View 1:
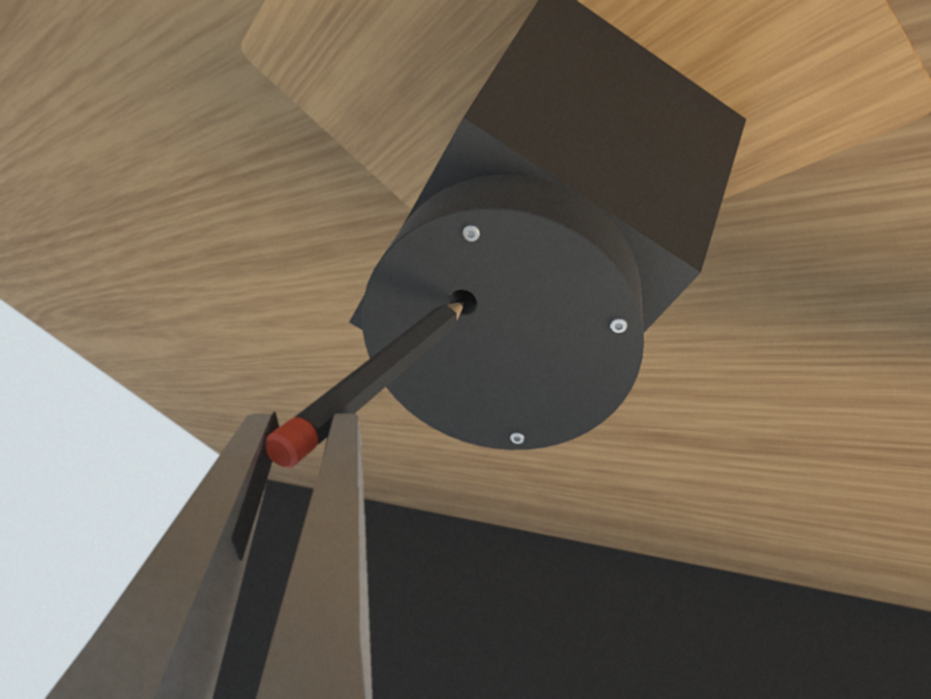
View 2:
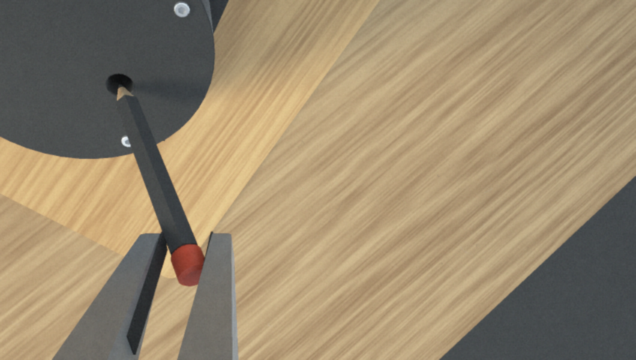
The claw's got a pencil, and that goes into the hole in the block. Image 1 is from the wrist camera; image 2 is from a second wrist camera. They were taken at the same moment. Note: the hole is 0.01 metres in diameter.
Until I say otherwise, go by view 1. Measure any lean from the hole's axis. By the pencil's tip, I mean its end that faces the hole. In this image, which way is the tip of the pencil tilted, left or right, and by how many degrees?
Right, 16 degrees
